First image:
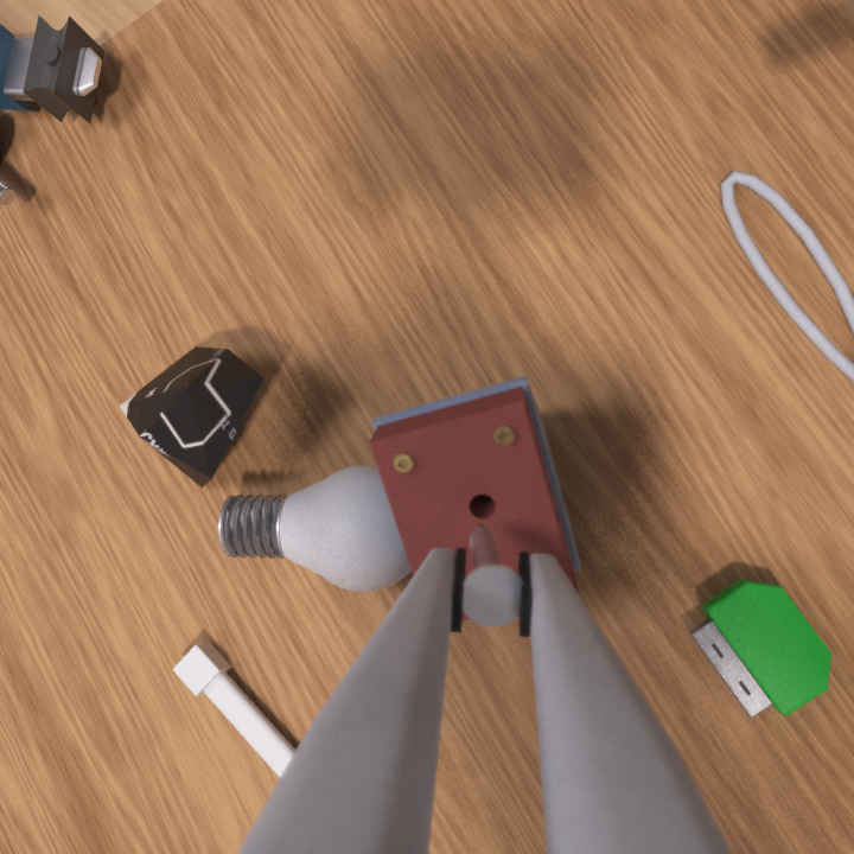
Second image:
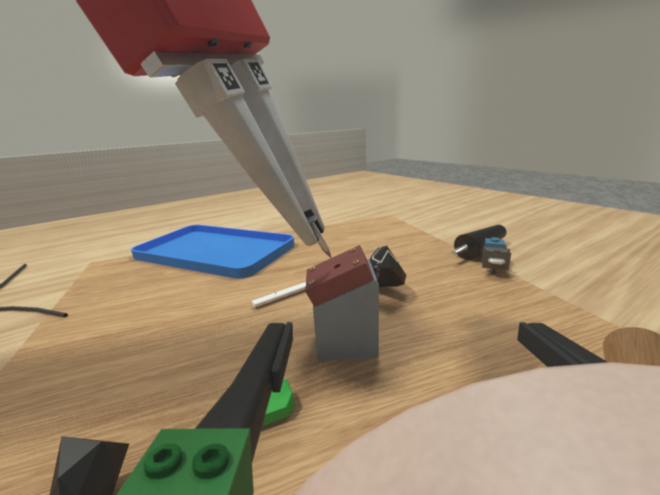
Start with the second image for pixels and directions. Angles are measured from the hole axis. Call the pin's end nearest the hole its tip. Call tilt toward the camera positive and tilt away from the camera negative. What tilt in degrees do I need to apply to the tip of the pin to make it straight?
+4°
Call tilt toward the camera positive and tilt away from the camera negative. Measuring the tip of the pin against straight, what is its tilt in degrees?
-4°
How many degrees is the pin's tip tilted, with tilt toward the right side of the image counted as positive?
3°
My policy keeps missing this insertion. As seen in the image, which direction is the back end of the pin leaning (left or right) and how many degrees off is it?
Left, 3 degrees
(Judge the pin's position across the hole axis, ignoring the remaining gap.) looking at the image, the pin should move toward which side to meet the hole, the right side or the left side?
the right side
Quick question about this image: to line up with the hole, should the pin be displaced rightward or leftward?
It should be displaced rightward.
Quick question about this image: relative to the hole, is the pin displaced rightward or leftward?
It's displaced leftward.
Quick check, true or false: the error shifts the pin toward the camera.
False
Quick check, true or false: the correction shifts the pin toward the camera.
True
